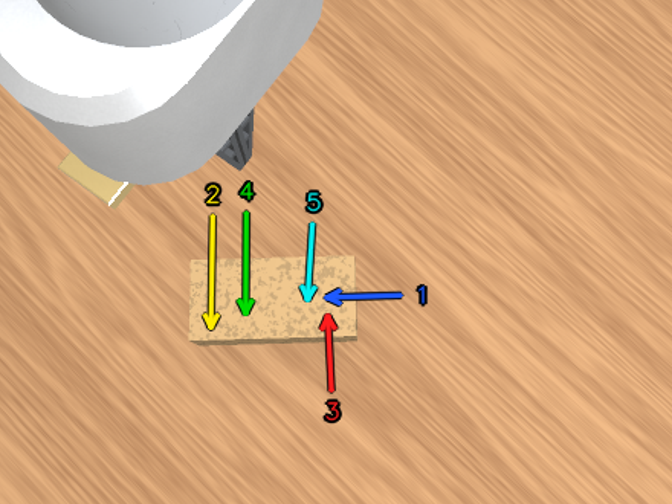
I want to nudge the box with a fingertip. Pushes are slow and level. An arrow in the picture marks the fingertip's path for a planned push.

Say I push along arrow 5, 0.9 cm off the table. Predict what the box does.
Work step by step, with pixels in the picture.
The push goes from (312, 224) to (307, 299).
In the picture, it goes mostly down.
The center of mass is at (275, 301).
The push's line passes right of the center of mass.
Pushing down, right of the center of mass, turns it clockwise.
Answer: It slides, and turns clockwise by about 25° (seen from above).
